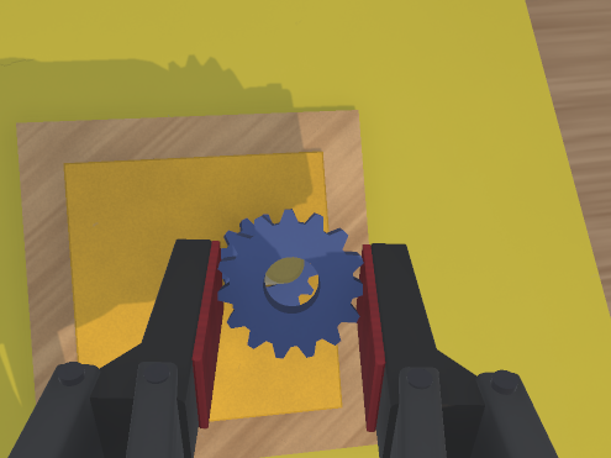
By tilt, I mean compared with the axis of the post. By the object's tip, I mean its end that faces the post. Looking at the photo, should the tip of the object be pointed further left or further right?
It should be pointed further left.
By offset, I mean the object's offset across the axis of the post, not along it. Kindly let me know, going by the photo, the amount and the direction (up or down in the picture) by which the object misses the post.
Down, 5 mm
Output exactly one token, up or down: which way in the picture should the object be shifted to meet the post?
up
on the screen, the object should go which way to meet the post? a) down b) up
b
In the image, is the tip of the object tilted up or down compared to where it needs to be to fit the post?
up
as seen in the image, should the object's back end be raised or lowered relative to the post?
it should be raised.
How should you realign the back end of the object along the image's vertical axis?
Tilt it up
